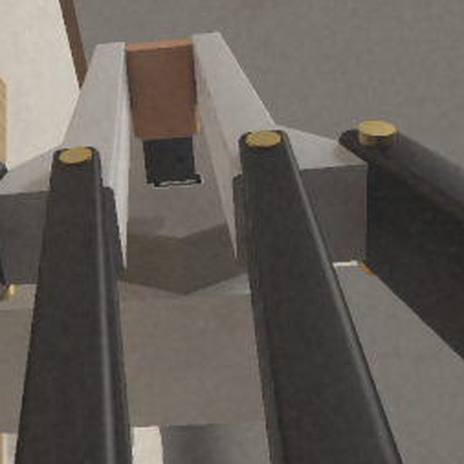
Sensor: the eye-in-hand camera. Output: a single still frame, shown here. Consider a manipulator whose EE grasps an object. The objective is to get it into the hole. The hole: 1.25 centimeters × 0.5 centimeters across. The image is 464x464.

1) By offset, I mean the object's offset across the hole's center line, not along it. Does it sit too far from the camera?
No.

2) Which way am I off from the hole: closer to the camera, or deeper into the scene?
Closer to the camera.

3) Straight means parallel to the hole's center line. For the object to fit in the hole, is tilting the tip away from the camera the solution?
Yes

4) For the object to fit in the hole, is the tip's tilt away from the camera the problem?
No

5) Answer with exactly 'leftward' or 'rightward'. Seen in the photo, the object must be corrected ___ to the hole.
rightward

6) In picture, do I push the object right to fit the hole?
Yes

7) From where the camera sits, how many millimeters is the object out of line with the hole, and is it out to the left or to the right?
1.5 mm, to the left
